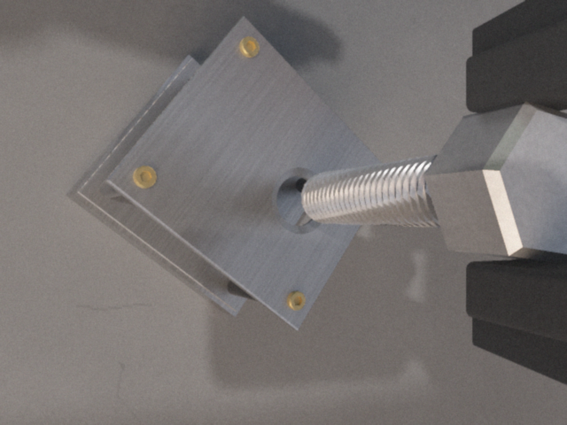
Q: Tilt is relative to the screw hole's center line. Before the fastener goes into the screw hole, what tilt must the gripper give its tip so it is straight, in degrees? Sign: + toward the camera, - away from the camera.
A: +7.8°

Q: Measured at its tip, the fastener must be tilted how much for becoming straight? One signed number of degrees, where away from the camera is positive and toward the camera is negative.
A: -7.8°
